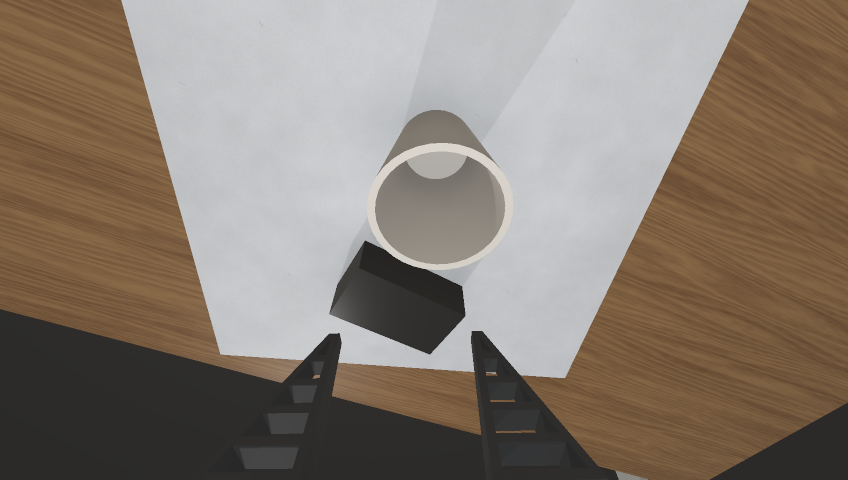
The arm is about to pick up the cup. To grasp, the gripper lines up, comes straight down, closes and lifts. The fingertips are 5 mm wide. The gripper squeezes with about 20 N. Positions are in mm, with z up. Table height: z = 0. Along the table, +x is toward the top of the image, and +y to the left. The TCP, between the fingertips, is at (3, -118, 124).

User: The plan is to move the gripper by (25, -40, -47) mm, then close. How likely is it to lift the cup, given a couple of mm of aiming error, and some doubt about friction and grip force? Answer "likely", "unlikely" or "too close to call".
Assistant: too close to call

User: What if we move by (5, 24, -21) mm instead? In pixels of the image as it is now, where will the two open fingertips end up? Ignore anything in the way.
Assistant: (290, 289) and (409, 287)

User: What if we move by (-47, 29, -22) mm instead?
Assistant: (300, 369) and (400, 368)
